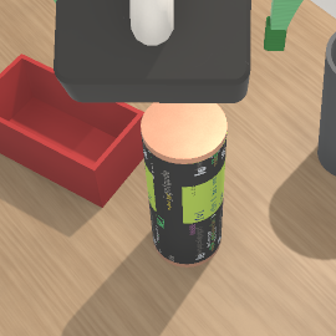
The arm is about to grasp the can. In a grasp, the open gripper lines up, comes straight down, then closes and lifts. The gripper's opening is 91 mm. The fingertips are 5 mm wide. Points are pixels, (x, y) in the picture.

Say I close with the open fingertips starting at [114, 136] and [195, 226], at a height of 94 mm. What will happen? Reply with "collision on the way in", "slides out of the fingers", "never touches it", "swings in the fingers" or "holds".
slides out of the fingers
